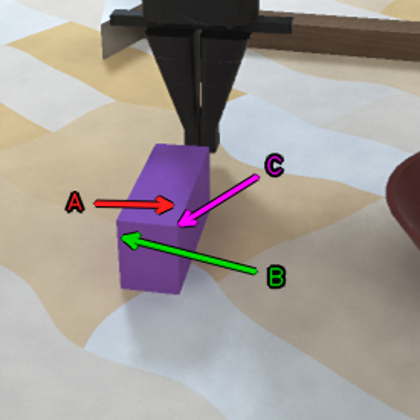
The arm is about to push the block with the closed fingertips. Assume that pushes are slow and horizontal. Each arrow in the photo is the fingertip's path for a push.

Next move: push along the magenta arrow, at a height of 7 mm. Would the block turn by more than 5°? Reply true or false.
true
